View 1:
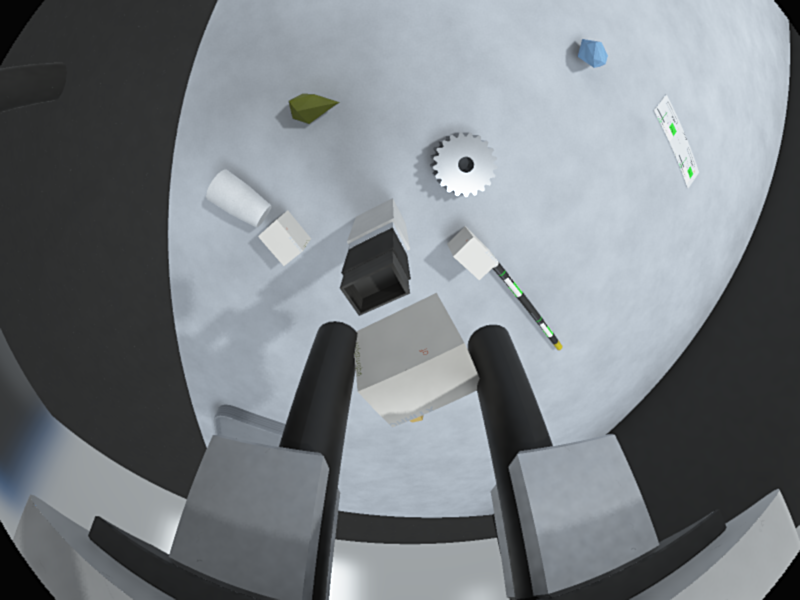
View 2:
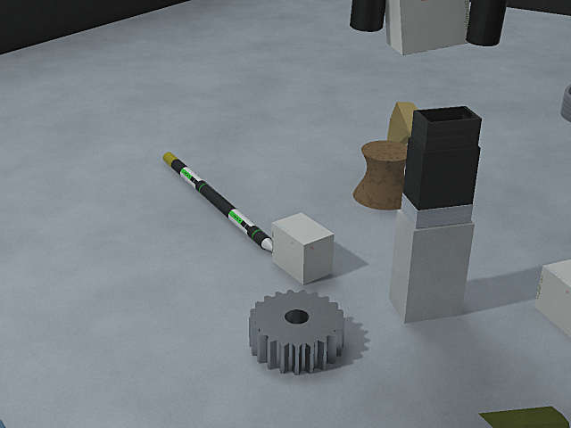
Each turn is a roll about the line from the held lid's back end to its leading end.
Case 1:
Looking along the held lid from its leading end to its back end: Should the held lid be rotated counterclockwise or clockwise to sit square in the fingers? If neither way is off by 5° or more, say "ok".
counterclockwise

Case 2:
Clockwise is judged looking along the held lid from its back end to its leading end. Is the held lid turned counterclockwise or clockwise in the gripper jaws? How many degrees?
counterclockwise, 26°

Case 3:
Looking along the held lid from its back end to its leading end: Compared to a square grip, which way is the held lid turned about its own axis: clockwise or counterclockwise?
counterclockwise

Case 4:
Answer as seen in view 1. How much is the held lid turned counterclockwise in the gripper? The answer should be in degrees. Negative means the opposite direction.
26
